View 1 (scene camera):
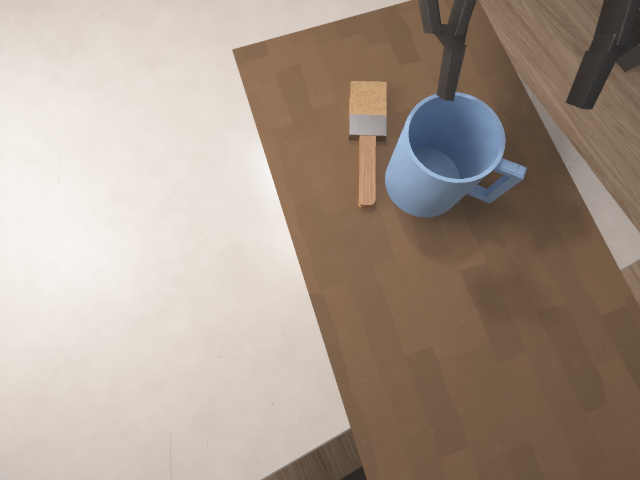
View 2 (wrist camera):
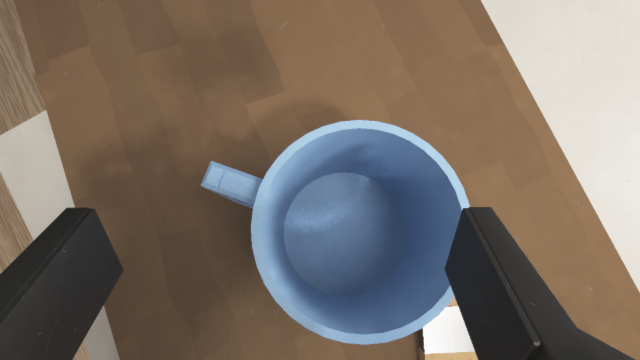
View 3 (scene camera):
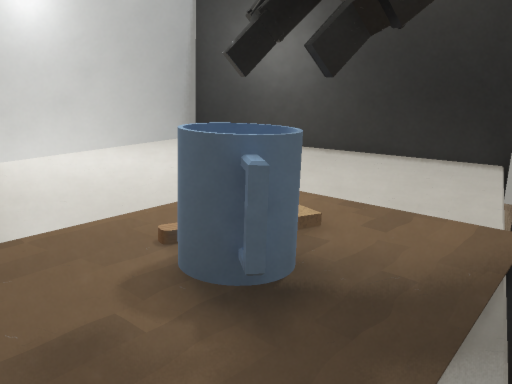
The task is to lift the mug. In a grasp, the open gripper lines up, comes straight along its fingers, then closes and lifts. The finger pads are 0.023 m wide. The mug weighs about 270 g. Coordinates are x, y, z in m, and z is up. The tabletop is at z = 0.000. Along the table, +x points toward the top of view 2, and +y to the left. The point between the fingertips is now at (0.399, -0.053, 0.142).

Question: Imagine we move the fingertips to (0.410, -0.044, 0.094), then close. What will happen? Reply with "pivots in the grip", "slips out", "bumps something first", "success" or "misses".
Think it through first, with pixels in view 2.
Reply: Open fingertips: (160, 213) and (386, 213)
Their height above the table: 0.094 m
Way in: clear.
The fingers overlap it by 0.017 m from their tips.
Width at the pads: 0.006 m
Once gripped, the pads press on it about 10° from head-on.
Weight: about 270 g
Center of mass: (339, 227)
The pads can hold that.
Answer: success

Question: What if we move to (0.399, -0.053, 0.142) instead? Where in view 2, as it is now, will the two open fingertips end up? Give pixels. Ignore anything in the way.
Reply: (111, 239) and (452, 238)

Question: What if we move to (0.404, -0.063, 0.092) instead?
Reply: (206, 227) and (430, 227)

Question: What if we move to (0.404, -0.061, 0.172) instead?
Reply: (64, 211) and (552, 210)

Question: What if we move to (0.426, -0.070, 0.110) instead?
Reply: (213, 165) and (461, 165)

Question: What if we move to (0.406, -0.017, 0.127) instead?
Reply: (25, 216) and (318, 216)

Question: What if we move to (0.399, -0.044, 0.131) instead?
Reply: (102, 240) and (410, 240)

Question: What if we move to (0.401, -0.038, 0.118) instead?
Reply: (109, 233) and (382, 233)
